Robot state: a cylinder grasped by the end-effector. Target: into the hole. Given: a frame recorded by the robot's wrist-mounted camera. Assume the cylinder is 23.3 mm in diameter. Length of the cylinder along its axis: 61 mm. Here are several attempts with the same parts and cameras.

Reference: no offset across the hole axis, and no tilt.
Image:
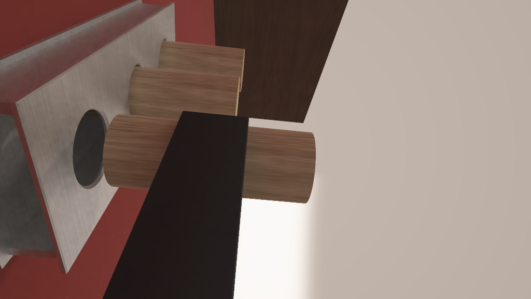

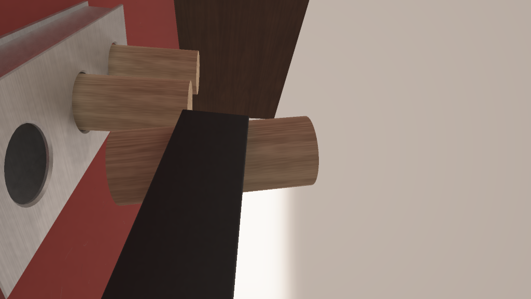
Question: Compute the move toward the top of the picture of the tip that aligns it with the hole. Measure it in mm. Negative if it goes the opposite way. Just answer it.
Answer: 0
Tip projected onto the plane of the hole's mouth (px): [32, 165]
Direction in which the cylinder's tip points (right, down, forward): [-0.99, 0.09, -0.14]

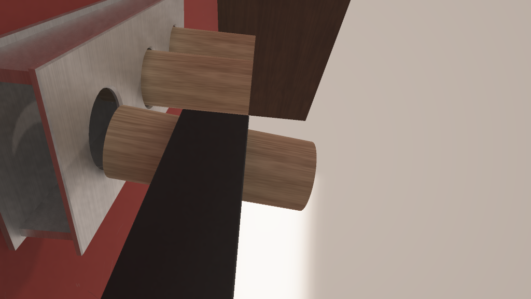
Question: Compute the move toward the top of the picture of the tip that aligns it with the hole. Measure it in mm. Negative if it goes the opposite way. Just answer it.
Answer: +4
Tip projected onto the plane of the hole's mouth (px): [109, 140]
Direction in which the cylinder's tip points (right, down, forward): [-0.98, -0.19, -0.10]

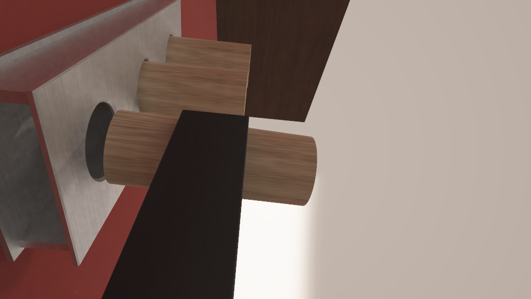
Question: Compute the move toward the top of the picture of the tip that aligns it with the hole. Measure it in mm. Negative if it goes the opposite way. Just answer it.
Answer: +1
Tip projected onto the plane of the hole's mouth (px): [102, 145]
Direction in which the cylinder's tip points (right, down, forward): [-0.98, -0.13, -0.12]
